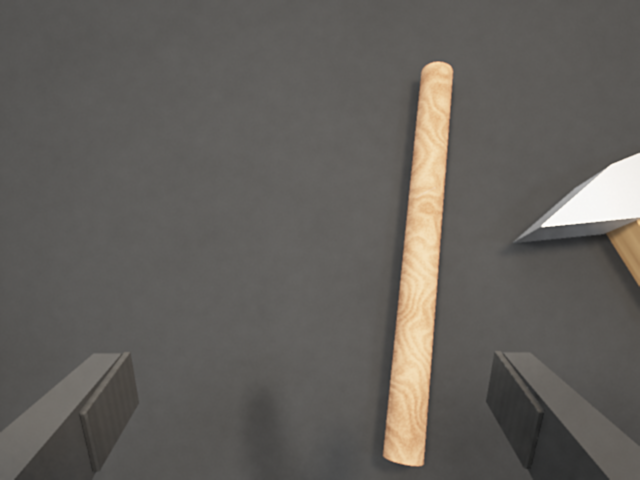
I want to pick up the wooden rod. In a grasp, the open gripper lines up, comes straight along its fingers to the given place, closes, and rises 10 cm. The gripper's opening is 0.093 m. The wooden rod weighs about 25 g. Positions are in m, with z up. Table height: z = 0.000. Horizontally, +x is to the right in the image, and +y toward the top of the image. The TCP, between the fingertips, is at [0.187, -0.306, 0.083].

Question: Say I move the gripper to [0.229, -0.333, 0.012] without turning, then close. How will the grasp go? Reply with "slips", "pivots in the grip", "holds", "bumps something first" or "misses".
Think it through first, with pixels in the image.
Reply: Open fingertips: [302, 438] and [526, 436]
Their height above the table: 0.012 m
Way in: clear.
The fingers overlap it by 0.009 m from their tips.
Width at the pads: 0.015 m
Once gripped, the pads press on it about 10° from head-on.
Weight: about 25 g
Center of mass: [422, 240]
The pads can hold that.
Answer: holds
